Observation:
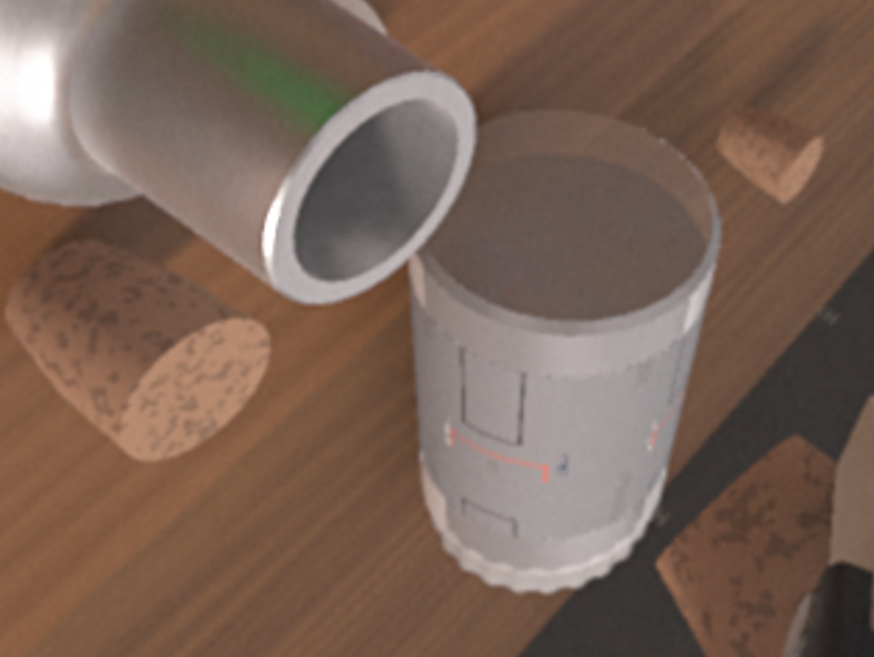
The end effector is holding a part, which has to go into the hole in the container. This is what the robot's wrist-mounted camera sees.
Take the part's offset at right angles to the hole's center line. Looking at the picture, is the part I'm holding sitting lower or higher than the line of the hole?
lower

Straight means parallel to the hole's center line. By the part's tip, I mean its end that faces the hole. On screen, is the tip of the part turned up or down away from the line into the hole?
up

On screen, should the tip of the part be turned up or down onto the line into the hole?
down

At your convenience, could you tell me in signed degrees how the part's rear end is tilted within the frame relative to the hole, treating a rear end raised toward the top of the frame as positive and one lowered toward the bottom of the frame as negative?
-13°

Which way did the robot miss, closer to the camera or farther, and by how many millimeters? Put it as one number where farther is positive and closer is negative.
-12 mm

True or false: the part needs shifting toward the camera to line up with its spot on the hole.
False

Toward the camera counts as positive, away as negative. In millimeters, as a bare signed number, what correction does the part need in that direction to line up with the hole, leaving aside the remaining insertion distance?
-12

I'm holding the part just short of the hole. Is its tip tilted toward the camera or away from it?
Toward the camera.
